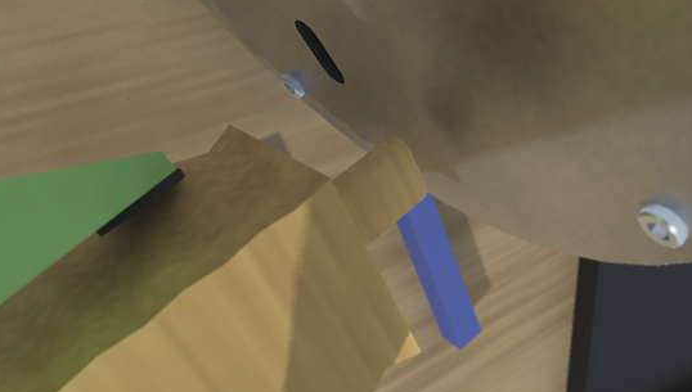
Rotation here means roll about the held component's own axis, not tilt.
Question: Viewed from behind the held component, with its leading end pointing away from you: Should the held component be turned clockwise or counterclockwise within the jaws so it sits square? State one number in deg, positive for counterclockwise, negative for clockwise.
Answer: +24
